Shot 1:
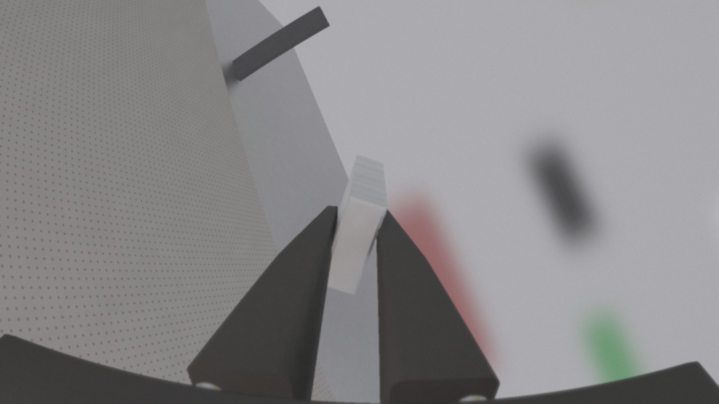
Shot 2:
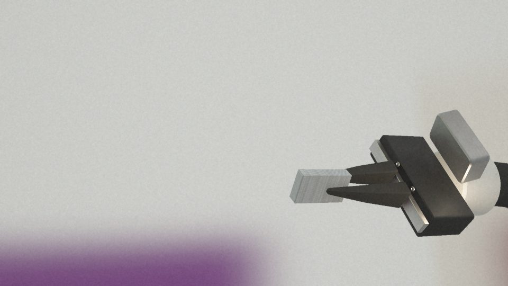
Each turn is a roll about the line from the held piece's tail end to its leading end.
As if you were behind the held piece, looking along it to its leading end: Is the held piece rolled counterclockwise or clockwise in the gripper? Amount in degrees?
Clockwise, 16 degrees
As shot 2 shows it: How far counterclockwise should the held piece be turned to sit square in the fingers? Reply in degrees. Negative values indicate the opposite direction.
-16
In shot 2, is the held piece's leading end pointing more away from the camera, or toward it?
Toward
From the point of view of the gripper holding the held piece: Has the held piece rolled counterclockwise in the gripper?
No
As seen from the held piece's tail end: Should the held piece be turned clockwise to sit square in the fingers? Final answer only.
No
